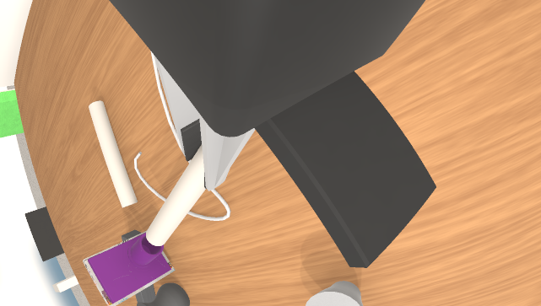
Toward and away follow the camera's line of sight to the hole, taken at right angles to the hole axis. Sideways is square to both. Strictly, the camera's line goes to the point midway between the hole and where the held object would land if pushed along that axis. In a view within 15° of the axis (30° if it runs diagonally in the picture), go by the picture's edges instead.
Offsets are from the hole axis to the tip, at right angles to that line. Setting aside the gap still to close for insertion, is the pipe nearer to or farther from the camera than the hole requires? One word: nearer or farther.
nearer
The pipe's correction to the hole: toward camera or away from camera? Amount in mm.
Away from camera, 5 mm.
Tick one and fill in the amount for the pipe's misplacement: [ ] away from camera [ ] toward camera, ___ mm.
Toward camera, 5 mm
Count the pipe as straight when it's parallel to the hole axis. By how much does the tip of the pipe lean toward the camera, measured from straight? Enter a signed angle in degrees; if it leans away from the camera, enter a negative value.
5°
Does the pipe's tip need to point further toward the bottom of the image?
No
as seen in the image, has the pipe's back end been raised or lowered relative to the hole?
it's been raised.
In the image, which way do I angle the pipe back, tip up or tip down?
Tip up
